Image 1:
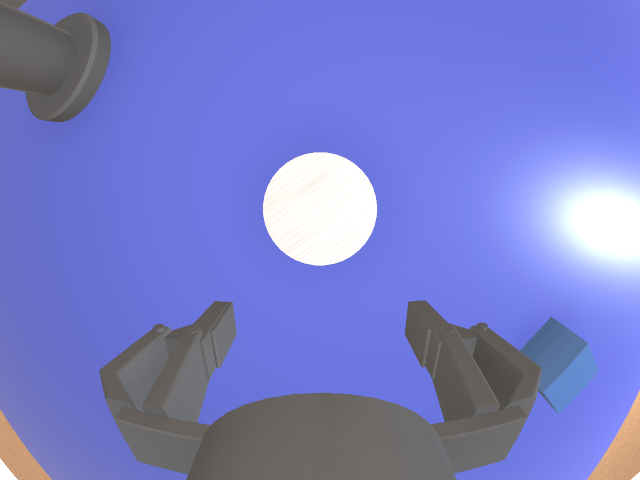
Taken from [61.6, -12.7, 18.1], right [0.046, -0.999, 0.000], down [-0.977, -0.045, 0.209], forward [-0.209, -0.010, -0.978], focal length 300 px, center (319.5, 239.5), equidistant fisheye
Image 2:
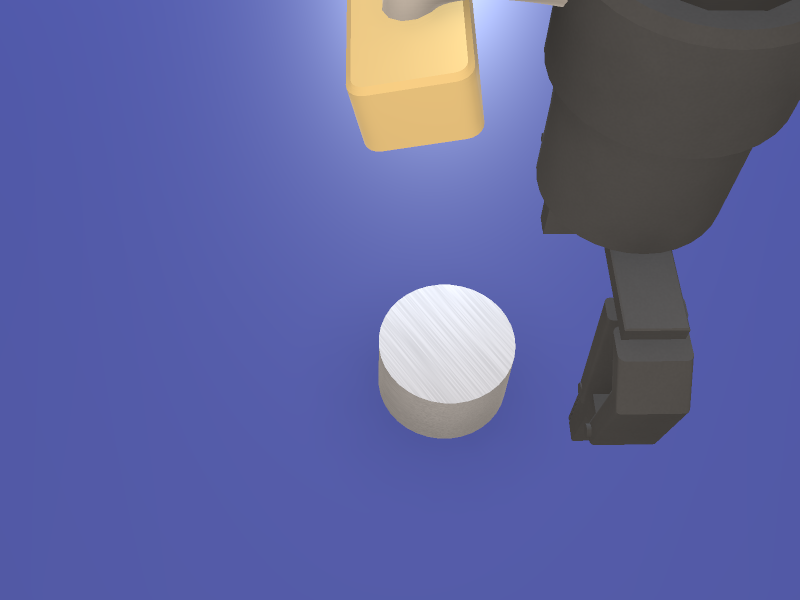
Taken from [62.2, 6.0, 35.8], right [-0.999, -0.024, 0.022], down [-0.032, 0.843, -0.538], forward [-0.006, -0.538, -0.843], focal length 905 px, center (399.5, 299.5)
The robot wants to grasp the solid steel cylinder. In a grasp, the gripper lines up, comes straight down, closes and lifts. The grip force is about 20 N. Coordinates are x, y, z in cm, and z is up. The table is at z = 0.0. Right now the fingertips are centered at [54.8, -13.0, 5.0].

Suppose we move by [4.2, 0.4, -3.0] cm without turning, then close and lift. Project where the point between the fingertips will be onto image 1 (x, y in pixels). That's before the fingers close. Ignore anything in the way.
[315, 223]

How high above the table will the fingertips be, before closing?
2.0 cm

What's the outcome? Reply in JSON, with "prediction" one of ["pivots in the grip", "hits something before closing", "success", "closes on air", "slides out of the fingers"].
{"prediction": "success"}
